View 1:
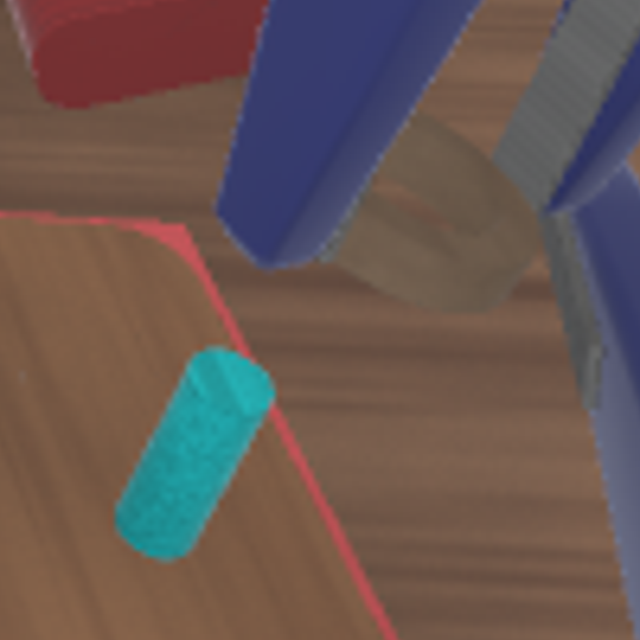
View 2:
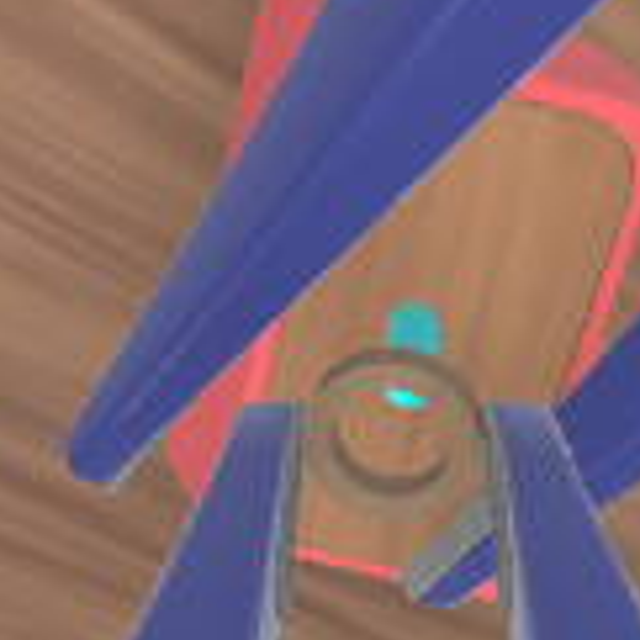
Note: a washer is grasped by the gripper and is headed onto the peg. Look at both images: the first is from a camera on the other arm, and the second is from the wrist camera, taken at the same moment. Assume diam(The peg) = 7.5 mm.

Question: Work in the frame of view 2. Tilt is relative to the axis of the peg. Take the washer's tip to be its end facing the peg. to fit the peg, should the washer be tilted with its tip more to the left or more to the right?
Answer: left

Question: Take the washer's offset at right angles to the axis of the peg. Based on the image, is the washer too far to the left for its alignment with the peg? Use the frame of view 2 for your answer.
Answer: Yes

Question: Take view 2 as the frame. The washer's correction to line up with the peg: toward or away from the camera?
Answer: Away

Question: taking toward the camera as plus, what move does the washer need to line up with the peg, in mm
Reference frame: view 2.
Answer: -4.5 mm
